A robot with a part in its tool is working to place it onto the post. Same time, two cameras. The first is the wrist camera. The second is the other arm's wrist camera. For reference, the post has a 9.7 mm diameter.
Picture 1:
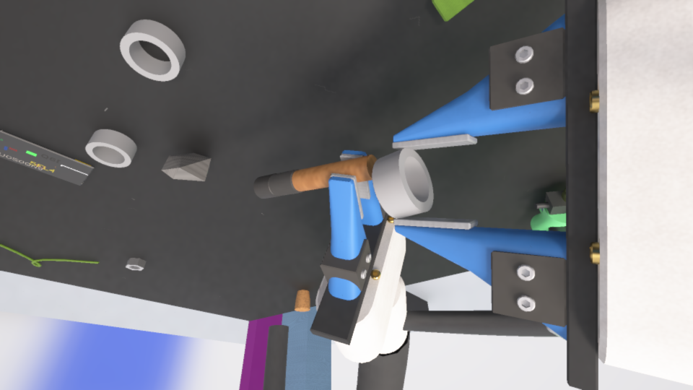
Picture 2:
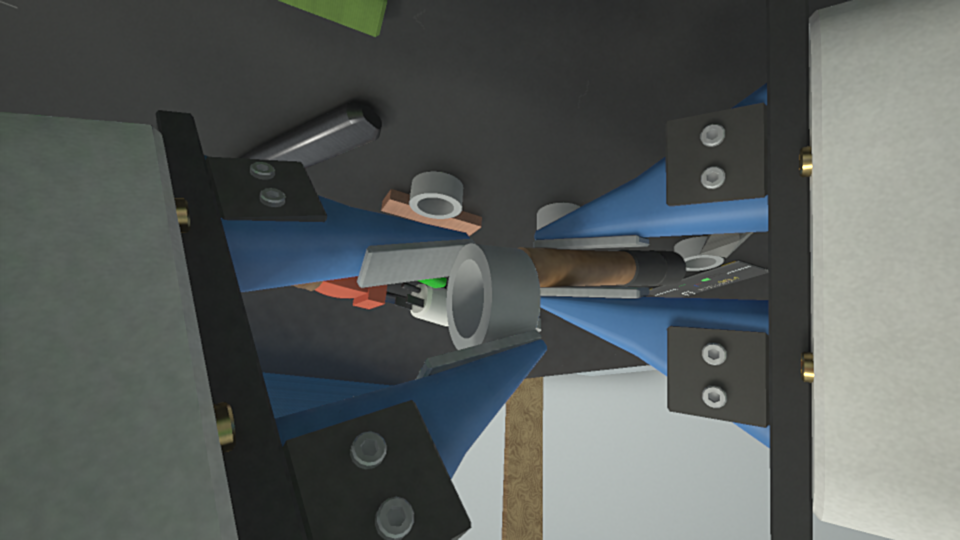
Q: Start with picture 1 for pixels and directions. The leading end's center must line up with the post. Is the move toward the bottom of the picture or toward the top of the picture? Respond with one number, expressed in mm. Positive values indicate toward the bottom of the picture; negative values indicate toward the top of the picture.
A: -8.7

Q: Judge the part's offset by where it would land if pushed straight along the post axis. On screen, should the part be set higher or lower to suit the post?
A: higher

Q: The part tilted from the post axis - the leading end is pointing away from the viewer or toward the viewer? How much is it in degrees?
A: Away, 3°

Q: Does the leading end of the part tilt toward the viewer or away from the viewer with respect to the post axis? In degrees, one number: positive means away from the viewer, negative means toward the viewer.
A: 3

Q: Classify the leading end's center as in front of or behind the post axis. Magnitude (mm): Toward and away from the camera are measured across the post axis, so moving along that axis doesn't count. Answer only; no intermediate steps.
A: In front, 2.2 mm

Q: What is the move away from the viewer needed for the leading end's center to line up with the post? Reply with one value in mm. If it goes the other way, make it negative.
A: 2.2

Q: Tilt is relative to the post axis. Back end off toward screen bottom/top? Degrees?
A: Toward screen top, 10°

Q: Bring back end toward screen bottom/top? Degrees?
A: Toward screen bottom, 10°

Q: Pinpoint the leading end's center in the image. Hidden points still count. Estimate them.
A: (390, 188)

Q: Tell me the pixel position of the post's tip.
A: (373, 167)

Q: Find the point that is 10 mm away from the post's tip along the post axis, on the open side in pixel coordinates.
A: (397, 162)

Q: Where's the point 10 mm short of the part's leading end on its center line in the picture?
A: (415, 179)

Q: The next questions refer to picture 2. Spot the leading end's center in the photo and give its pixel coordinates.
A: (512, 300)

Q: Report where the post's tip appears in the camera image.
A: (520, 267)

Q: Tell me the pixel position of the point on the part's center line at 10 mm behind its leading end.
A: (470, 298)

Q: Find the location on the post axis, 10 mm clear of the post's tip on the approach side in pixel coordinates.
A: (486, 267)

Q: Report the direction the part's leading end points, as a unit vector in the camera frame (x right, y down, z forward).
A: [0.90, 0.07, 0.43]

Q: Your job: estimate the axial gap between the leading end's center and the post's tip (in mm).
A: 7.0 mm

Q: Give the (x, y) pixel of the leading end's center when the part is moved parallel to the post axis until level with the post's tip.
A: (535, 299)

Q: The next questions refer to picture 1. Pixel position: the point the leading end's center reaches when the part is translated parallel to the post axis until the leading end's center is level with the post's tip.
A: (374, 190)

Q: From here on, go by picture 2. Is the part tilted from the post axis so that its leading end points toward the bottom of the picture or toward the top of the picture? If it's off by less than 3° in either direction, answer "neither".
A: Down

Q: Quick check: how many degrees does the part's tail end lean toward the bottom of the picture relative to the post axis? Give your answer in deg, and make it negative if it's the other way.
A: -4
